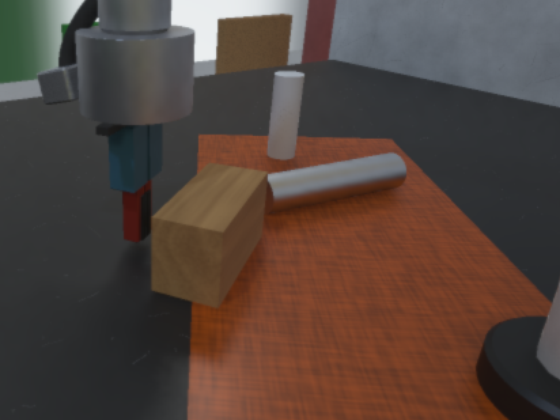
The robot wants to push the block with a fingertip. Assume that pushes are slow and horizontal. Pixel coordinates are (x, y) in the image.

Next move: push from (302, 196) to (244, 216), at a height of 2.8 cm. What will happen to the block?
It slides, and turns counterclockwise by about 15° (seen from above).
